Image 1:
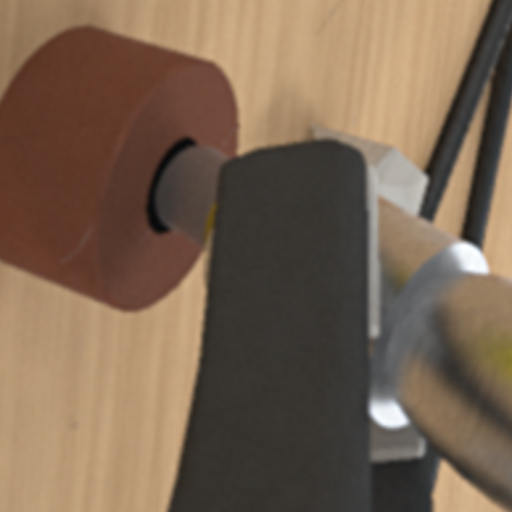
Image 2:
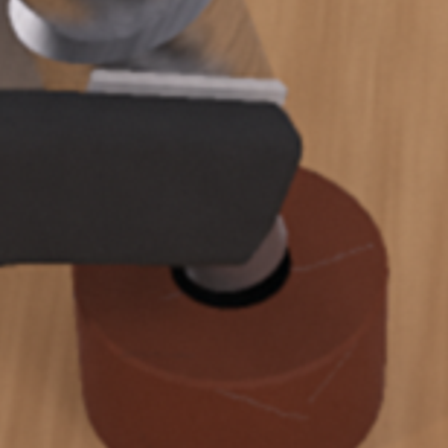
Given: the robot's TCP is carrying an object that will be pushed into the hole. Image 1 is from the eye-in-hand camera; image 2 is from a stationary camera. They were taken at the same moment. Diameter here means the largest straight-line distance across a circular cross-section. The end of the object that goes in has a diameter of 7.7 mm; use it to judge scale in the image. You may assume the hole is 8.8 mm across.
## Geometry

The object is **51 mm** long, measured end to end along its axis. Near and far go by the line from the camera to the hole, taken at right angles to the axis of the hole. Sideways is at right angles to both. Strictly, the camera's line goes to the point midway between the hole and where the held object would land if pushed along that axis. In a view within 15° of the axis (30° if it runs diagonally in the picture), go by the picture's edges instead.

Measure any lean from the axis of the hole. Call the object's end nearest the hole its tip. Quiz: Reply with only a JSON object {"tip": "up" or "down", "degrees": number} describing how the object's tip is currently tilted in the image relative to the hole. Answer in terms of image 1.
{"tip": "up", "degrees": 9}

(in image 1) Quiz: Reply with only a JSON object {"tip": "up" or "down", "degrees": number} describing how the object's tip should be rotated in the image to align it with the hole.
{"tip": "down", "degrees": 9}

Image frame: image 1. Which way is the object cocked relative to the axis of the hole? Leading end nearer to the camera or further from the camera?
Further

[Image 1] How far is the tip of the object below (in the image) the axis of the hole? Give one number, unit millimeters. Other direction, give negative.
0
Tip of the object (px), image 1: (187, 185)
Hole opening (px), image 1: (174, 185)
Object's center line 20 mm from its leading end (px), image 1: (357, 290)
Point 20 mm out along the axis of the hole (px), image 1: (380, 257)
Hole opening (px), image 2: (230, 263)
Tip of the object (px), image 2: (236, 250)
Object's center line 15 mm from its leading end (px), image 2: (173, 109)
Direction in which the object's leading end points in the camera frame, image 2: [0.23, 0.63, 0.74]
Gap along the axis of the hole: 1 mm
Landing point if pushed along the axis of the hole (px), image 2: (236, 261)
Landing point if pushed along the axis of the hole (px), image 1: (177, 181)

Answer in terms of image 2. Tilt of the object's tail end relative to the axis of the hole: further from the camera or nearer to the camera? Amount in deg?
Nearer, 1°
